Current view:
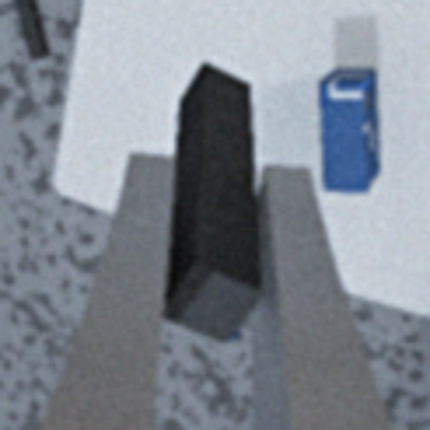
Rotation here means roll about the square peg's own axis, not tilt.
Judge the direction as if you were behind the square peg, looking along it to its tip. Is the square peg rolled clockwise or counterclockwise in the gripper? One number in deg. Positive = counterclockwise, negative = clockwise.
-23
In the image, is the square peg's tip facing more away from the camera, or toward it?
away
